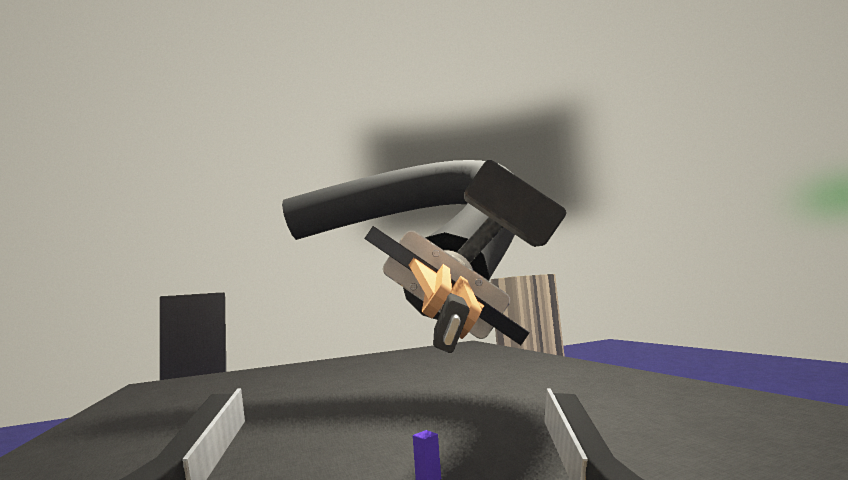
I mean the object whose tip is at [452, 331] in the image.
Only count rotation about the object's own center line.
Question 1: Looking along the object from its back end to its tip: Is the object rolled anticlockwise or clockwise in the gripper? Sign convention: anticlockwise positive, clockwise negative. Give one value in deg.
-12
